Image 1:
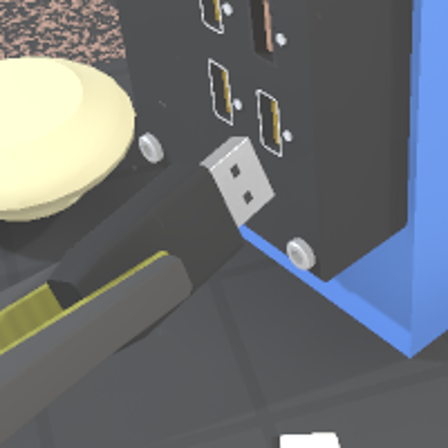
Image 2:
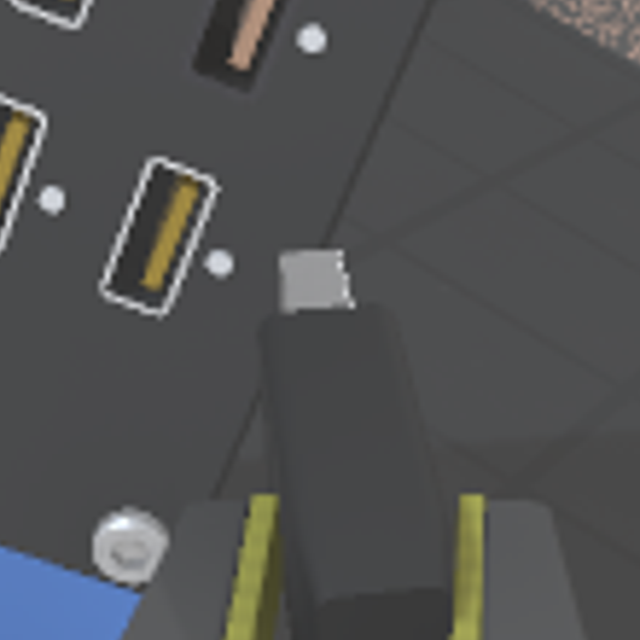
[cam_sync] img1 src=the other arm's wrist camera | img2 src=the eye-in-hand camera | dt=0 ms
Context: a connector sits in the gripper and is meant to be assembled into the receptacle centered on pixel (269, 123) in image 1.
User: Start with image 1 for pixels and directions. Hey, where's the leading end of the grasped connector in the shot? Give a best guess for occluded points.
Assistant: [253, 165]

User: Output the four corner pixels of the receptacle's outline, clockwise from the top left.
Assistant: [258, 90], [276, 101], [280, 155], [263, 144]

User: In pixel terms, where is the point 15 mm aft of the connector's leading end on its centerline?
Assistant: [198, 214]

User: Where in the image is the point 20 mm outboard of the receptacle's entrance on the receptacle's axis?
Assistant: [187, 173]

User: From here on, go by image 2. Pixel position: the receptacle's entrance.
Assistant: [158, 238]

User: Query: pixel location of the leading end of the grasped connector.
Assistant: [313, 318]

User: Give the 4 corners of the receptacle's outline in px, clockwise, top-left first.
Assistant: [154, 160], [213, 184], [162, 313], [103, 291]

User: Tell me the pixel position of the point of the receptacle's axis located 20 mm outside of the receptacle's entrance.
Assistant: [128, 352]

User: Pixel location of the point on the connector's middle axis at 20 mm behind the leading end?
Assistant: [343, 466]

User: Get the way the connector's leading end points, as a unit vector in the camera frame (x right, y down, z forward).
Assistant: [-0.18, -0.59, 0.79]

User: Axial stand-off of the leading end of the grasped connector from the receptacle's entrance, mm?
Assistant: 14.2 mm

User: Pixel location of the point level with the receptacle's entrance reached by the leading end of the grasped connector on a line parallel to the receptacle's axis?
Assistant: [322, 239]

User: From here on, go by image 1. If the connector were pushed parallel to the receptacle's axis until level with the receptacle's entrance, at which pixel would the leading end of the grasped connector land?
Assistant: [313, 128]

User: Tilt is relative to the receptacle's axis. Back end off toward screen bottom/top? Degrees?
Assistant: Toward screen bottom, 7.4°

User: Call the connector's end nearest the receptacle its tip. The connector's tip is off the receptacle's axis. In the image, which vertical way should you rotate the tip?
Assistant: Down

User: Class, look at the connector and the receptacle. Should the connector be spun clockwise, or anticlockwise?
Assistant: clockwise

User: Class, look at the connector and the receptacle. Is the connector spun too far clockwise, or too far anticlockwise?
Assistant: anticlockwise

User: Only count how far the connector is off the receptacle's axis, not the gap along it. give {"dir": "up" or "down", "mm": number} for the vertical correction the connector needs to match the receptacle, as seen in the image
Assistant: {"dir": "up", "mm": 5.0}

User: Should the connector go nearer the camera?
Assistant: No

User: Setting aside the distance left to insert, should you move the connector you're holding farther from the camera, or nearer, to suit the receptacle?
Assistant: Farther

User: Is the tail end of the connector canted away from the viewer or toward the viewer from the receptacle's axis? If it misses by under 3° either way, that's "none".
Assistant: toward
